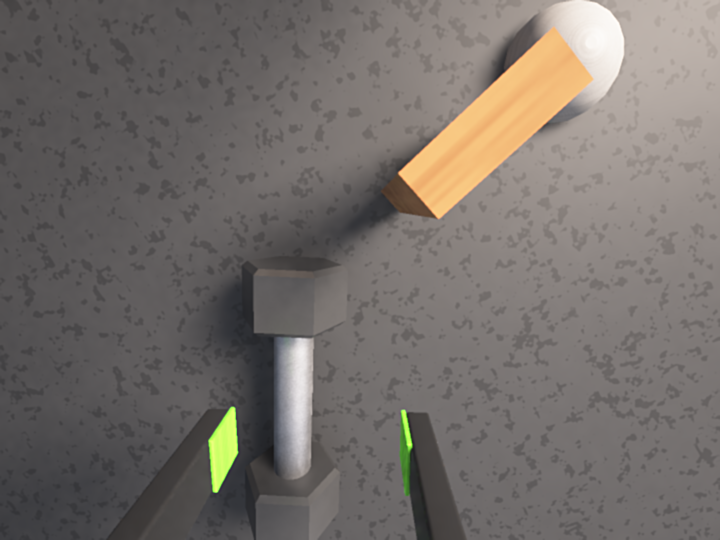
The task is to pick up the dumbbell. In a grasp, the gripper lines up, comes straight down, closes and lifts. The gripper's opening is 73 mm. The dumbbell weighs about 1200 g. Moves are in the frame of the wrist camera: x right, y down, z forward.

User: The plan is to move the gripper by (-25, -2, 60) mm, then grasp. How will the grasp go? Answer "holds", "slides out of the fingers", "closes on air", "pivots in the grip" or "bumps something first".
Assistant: slides out of the fingers

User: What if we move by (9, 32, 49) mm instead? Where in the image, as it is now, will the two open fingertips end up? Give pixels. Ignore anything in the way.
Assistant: (281, 446) and (405, 448)

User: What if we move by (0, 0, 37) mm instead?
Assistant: (260, 398) and (392, 400)
